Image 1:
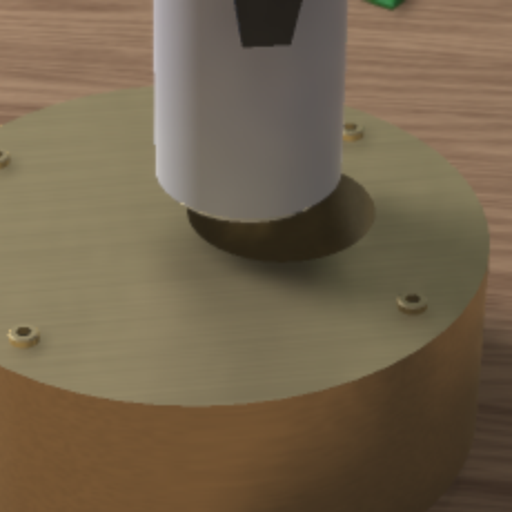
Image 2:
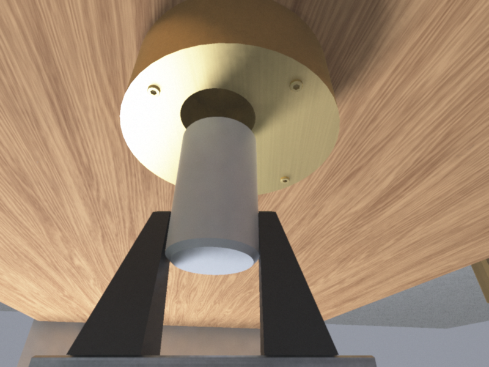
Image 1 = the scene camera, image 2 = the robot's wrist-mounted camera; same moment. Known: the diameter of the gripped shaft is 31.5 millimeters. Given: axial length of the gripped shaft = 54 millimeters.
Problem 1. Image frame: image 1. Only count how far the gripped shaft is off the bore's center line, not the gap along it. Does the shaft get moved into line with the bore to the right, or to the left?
right

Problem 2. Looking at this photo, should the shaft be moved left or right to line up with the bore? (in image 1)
It should be moved right.

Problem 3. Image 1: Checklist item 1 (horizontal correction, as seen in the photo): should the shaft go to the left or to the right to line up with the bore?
Right

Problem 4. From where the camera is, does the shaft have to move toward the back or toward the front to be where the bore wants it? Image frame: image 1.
back
